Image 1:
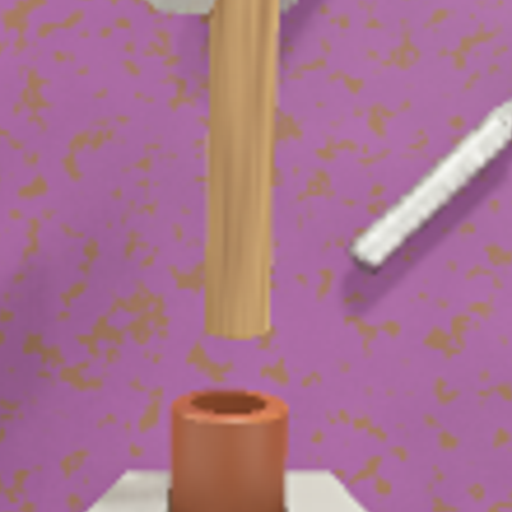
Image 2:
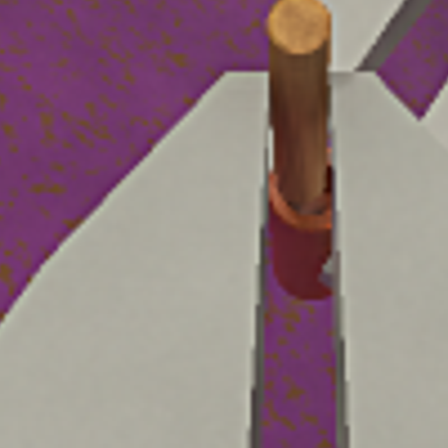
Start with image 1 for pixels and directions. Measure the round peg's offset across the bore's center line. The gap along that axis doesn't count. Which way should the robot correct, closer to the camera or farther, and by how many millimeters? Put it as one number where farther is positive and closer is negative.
-2.0 mm

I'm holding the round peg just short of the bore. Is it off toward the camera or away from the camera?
It's off away from the camera.

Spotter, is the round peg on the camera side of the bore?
No
